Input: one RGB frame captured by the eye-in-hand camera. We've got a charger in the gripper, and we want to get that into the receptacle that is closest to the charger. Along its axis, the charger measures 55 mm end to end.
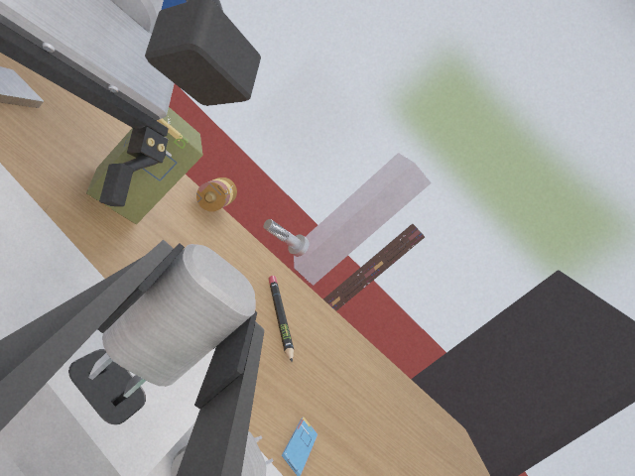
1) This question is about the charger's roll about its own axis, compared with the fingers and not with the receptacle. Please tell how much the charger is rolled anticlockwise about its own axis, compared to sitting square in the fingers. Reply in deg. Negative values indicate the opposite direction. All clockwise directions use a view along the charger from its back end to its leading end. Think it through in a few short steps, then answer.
Across its leading end, its midline runs from (91, 370) to (128, 391)
Square in the fingers, that would run from (93, 367) to (127, 394)
So it's rolled about 11° anticlockwise
Final answer: +11
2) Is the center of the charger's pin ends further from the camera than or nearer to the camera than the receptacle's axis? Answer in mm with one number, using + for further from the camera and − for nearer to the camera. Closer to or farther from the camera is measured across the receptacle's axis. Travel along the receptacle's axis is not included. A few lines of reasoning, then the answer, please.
Leading end at (110, 381), receptacle at (109, 384)
Gap along the axis ≈ 11.6 mm
Pushed straight in, it lands at (89, 401)
Its miss has a component of 26.1 px nearer to the camera
Scale that way ≈ 2.41 px/mm
Offset = 26.1 / 2.41 = 10.8 mm
Final answer: -10.8
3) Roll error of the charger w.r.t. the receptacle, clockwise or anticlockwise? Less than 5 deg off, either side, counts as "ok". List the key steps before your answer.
Across its leading end, its midline runs from (91, 370) to (128, 391)
Matched to the receptacle, that would run from (97, 364) to (123, 397)
So it's rolled about 29° anticlockwise
Final answer: Anticlockwise
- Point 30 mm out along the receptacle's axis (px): (163, 334)
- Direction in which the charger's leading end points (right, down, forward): [-0.73, 0.65, 0.21]
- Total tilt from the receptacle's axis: 1 deg
